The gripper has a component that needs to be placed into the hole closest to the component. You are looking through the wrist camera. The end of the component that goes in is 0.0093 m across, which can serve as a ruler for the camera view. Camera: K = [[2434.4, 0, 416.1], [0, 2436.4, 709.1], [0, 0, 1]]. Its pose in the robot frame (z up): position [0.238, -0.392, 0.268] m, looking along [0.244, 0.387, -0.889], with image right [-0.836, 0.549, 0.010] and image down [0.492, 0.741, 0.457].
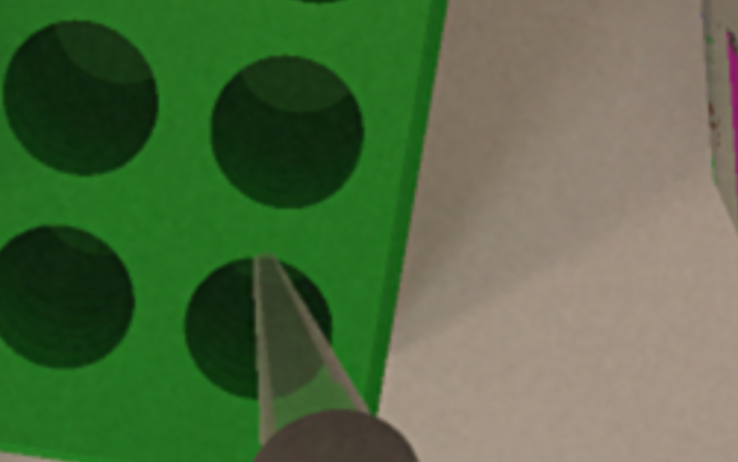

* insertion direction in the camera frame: [-0.01, -0.46, 0.89]
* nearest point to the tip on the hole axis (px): (269, 250)
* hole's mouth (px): (287, 133)
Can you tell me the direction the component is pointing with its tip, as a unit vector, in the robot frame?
[0.08, -0.17, -0.98]
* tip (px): (265, 262)
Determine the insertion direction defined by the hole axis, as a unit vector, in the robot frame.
[0.00, 0.00, -1.00]
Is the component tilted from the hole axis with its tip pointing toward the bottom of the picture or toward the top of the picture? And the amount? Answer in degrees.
5.8° up
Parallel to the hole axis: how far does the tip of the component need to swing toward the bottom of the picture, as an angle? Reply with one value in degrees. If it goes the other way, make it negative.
5.8
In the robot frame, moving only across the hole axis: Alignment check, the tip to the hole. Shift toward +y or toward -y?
-y
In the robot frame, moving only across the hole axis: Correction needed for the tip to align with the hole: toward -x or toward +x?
-x
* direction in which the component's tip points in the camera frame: [-0.17, -0.54, 0.83]
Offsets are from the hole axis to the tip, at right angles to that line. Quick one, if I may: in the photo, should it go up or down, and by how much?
Up, 1.0 mm
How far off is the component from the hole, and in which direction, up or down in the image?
1.0 mm down
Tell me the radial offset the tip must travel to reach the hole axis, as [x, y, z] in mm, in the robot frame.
[-0.9, -0.7, 0.0]
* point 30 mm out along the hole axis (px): (273, 222)
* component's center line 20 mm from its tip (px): (297, 368)
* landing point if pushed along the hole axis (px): (283, 144)
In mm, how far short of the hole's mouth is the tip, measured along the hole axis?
Can't tell exactly when looking along the axis: about 18 to 43 mm. A side view would settle it.
